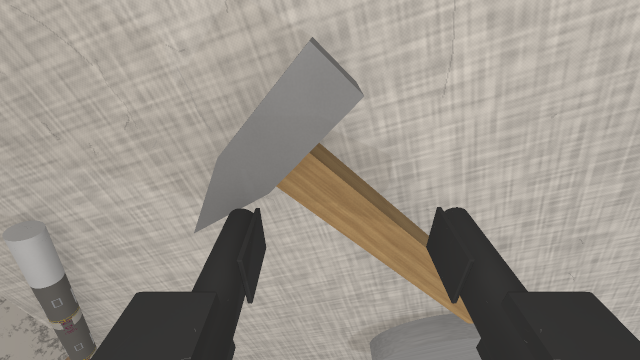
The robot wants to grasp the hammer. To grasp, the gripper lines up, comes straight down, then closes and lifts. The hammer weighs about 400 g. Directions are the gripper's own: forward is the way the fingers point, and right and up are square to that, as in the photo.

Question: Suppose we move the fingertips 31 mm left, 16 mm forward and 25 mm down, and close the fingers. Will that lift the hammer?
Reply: No.

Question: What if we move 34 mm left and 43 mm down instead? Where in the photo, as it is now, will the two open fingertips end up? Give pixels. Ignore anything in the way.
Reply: [210, 289] and [349, 289]
